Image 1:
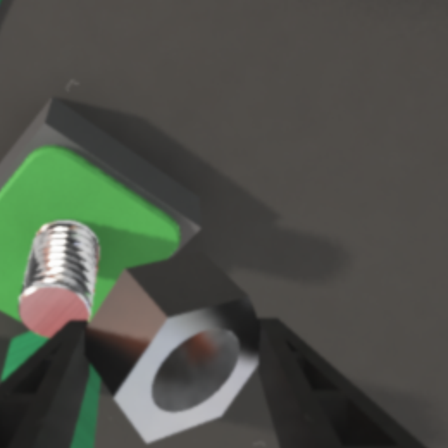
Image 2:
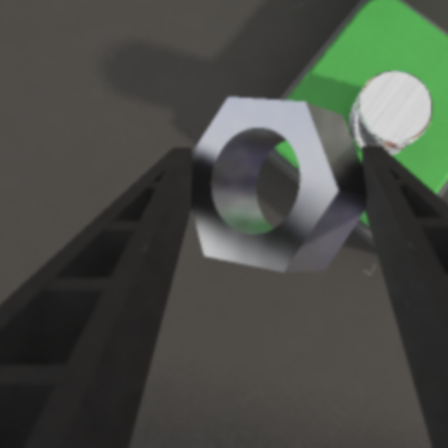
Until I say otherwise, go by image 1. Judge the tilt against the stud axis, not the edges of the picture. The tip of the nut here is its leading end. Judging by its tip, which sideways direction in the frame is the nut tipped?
Left

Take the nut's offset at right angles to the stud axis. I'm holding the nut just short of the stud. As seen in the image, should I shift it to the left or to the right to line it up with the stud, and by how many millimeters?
To the left, 24 mm

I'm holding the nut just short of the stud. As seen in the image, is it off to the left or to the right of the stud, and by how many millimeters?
To the right, 24 mm

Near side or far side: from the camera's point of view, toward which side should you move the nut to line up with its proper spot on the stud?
Far side

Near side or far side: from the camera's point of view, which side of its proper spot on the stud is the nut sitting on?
Near side
